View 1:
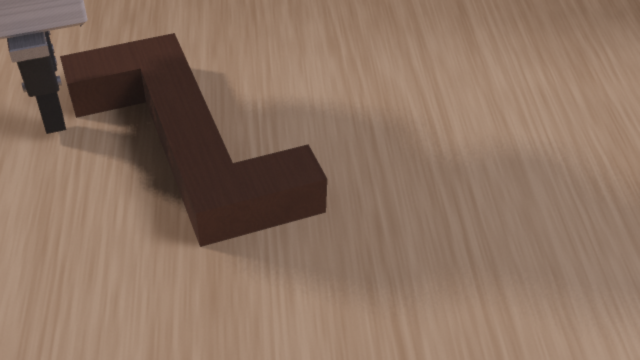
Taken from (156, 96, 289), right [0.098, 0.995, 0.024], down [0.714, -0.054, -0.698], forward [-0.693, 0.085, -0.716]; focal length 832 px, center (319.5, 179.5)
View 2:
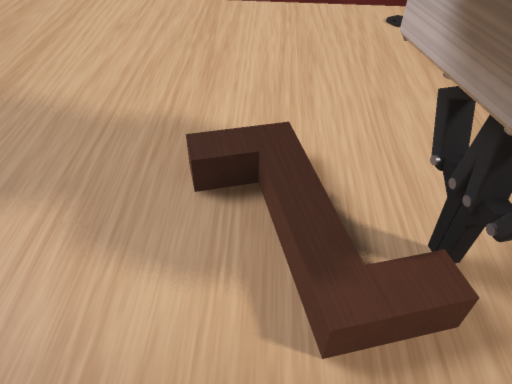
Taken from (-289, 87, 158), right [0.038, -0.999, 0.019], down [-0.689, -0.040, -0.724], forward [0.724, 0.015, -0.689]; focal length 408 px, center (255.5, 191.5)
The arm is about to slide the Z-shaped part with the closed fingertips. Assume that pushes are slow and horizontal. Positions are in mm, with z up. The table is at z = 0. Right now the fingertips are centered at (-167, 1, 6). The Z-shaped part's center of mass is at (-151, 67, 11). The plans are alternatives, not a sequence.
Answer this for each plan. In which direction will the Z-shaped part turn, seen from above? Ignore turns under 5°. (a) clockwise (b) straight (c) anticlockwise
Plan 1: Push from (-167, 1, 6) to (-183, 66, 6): a
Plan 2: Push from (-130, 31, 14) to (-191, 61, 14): a
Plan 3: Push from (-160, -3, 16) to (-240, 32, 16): a
